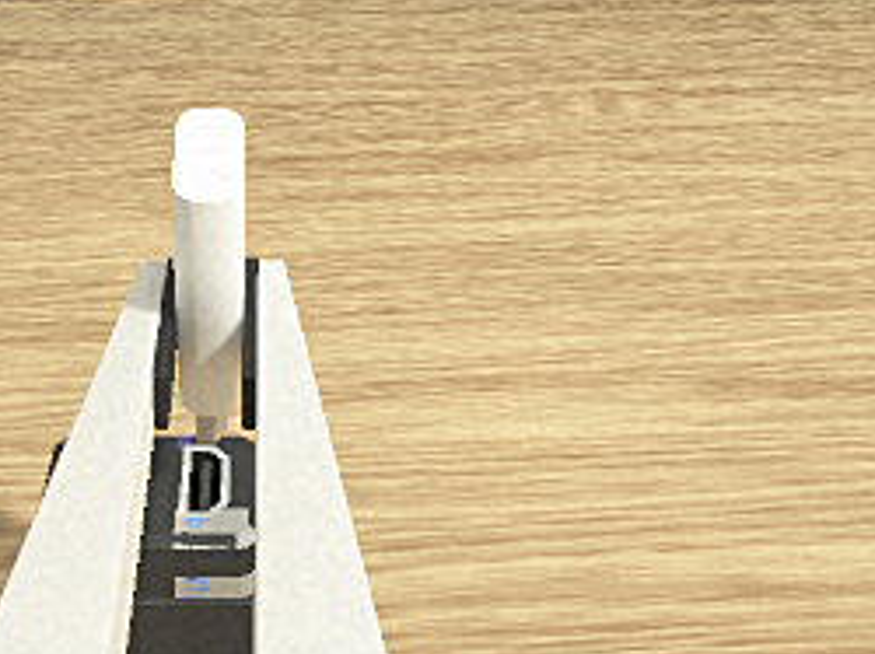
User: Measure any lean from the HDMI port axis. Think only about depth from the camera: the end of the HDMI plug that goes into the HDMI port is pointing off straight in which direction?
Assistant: Away from the camera
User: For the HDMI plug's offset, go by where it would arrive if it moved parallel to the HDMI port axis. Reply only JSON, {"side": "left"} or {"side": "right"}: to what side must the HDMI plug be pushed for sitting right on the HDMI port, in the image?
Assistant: {"side": "left"}
